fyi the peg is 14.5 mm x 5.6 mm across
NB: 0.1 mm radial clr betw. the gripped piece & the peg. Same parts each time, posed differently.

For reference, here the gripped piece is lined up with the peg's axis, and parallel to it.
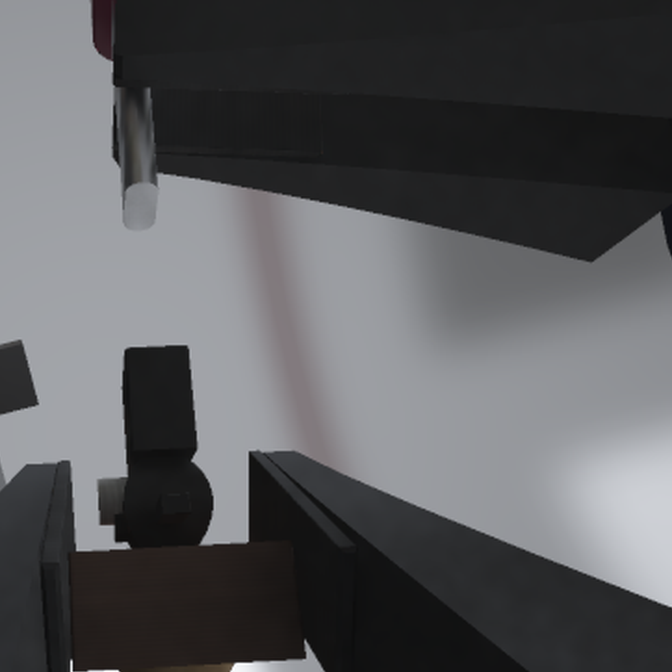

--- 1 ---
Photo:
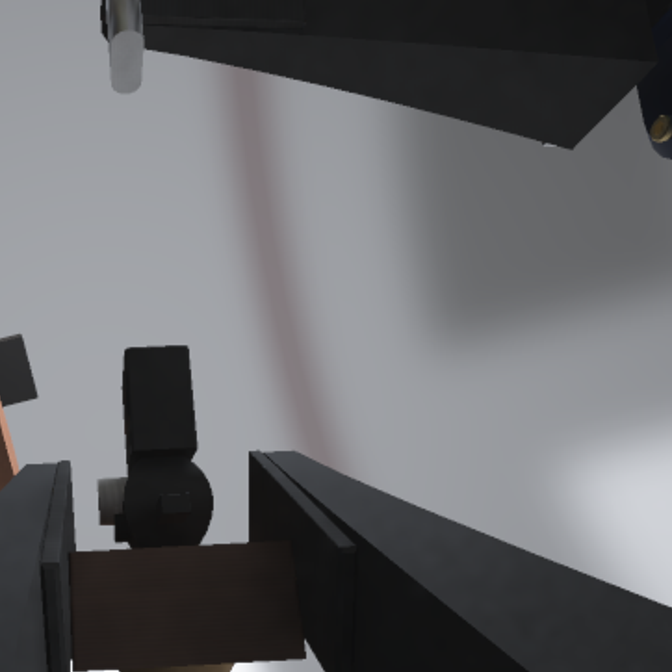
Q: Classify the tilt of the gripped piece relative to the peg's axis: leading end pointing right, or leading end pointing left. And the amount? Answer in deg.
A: 0 degrees
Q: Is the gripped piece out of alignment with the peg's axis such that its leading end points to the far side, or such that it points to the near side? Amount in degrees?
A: 0 degrees
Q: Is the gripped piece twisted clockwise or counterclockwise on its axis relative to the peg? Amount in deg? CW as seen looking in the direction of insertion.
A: 0 degrees
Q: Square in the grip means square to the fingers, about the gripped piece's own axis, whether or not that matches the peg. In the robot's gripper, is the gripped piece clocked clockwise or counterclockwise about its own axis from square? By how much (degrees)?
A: 0 degrees
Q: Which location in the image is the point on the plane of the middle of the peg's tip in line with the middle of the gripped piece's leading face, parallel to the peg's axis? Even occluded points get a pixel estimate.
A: (130, 80)
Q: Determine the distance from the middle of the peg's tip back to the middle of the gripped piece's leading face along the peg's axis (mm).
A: 56.5 mm
